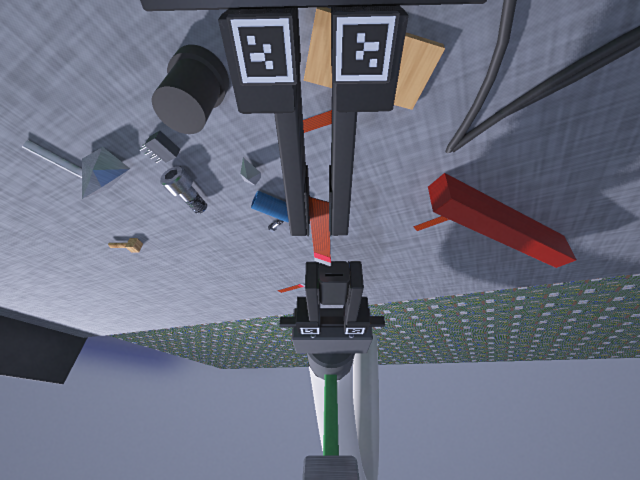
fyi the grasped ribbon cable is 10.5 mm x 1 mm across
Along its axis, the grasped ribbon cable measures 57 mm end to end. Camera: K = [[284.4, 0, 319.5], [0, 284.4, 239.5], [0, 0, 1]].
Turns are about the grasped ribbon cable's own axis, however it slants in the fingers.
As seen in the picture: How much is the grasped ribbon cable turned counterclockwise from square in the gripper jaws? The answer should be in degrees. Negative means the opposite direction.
-22.6

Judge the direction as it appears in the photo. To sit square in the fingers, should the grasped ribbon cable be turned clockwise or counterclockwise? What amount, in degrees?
22.6° counterclockwise

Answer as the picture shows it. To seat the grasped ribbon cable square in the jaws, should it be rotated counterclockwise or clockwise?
counterclockwise

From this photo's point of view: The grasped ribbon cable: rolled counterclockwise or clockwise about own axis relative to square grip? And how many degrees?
22.6° clockwise
